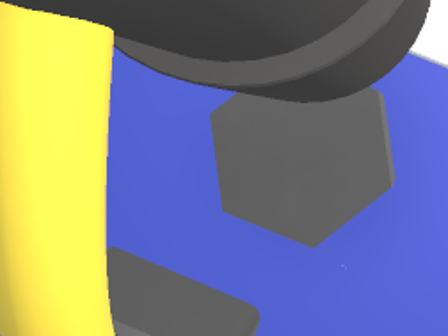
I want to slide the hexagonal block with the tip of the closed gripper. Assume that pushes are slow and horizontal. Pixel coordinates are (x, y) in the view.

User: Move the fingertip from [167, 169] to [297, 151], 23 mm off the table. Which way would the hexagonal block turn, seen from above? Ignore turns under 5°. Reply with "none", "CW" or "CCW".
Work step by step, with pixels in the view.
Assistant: In the view, it goes mostly right.
The center of mass is at [308, 148].
The push's line passes through the center of mass.
Pushing right, through the center of mass, slides it with almost no turn.
Answer: none
